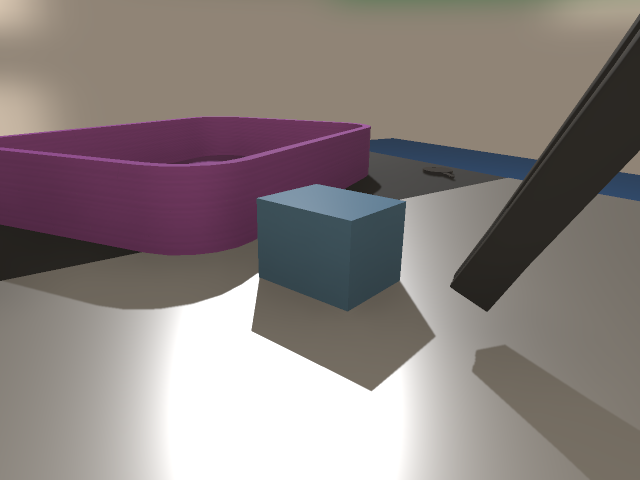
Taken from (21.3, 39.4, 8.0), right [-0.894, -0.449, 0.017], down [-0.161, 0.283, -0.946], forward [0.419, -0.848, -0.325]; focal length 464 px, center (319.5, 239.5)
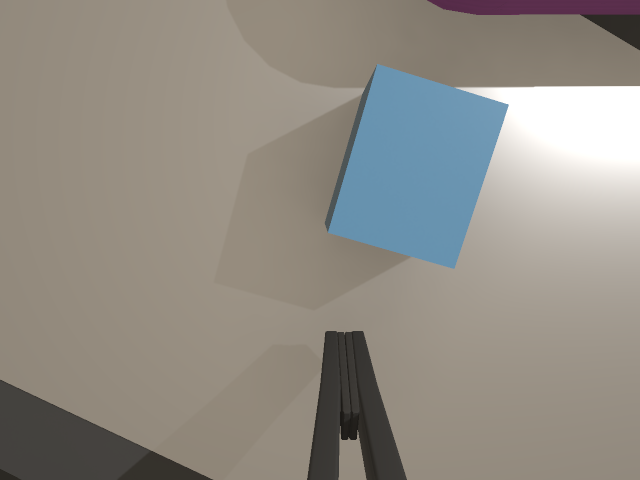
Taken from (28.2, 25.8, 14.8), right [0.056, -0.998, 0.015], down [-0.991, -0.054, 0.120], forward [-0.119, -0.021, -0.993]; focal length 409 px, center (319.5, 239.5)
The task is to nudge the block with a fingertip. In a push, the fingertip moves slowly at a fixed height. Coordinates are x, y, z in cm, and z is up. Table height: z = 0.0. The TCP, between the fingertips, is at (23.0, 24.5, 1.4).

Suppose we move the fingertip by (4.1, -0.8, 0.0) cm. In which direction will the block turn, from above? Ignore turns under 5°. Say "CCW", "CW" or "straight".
straight
